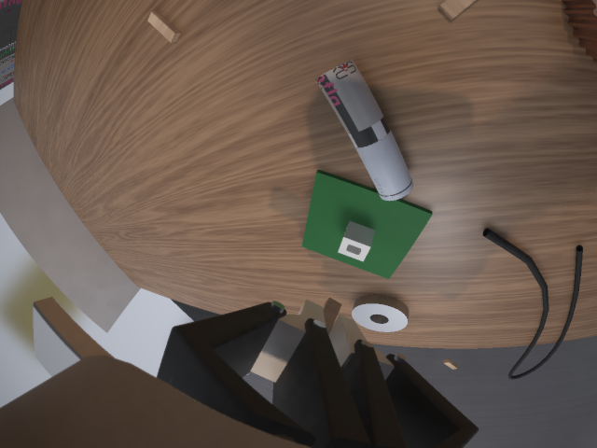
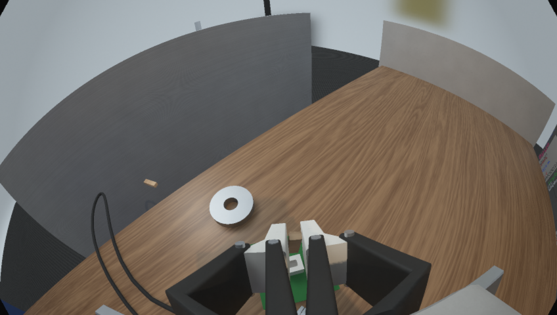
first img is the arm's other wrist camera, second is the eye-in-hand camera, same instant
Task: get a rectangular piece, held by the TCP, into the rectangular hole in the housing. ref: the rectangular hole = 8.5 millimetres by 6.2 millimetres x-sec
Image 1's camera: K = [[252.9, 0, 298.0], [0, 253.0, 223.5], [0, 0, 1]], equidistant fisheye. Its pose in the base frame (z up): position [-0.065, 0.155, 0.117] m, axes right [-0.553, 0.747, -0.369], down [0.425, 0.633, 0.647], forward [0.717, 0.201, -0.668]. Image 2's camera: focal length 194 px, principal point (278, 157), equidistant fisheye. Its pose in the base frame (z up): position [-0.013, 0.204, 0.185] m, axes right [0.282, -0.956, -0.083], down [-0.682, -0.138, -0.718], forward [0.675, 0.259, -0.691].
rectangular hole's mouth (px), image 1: (353, 249)
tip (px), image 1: (334, 302)
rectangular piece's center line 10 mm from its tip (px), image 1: (326, 318)
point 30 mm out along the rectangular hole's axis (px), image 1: (340, 291)
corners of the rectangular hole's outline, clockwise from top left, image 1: (348, 244), (362, 249), (358, 255), (345, 250)
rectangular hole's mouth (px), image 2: (292, 263)
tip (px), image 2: (292, 249)
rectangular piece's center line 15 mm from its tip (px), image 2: (294, 242)
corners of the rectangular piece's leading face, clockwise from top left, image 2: (287, 246), (297, 245), (298, 252), (287, 253)
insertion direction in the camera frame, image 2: [0.08, 0.72, 0.69]
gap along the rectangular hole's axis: 37.6 mm
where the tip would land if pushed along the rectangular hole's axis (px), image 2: (293, 263)
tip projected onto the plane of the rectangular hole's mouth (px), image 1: (352, 249)

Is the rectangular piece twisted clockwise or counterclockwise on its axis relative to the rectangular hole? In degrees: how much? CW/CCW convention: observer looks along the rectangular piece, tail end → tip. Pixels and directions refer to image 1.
Unclear from this view: probably between 18° clockwise and 10° counterclockwise. A closer look or another angle would help.

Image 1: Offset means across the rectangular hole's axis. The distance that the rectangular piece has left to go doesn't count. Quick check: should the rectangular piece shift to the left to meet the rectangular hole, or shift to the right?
It should shift to the right.

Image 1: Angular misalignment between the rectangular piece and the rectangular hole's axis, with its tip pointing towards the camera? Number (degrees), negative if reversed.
-3

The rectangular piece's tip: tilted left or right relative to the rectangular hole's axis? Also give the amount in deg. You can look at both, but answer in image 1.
4° right
